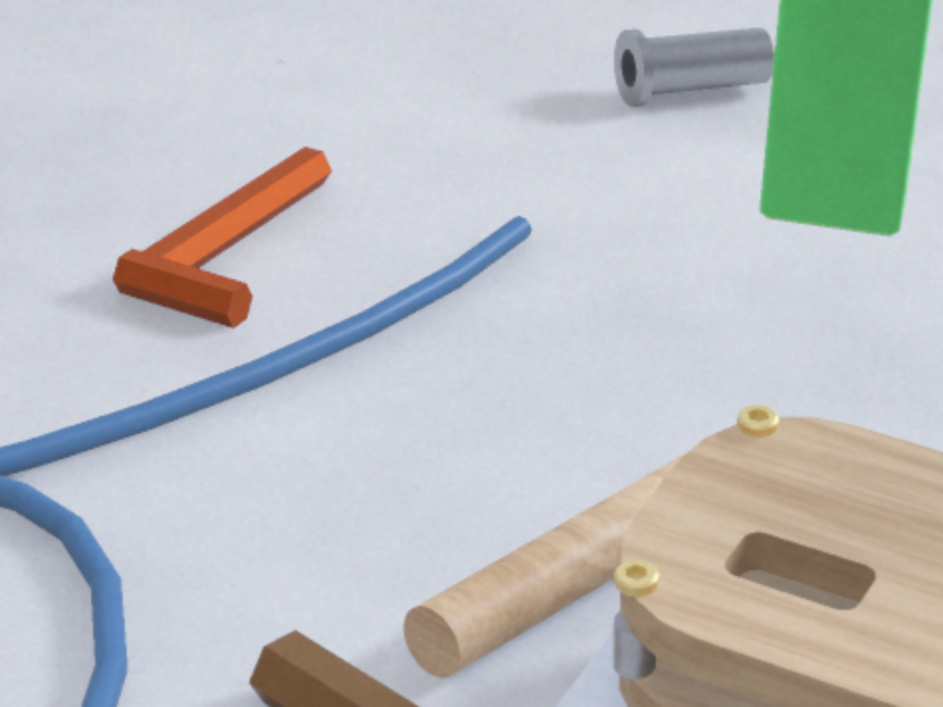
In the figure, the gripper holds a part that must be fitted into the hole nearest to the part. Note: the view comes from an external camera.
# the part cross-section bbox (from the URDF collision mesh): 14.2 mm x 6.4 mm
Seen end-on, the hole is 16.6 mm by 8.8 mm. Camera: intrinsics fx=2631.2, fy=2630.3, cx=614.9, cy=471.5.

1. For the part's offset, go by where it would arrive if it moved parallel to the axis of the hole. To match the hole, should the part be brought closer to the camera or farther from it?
Farther
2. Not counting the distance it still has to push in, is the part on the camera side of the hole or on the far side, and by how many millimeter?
On the camera side, 5 mm.
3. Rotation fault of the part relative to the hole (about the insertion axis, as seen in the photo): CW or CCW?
CCW
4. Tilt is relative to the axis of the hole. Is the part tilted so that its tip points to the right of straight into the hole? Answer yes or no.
no
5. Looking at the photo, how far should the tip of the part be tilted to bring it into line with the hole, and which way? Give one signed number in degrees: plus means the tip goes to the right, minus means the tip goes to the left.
2°
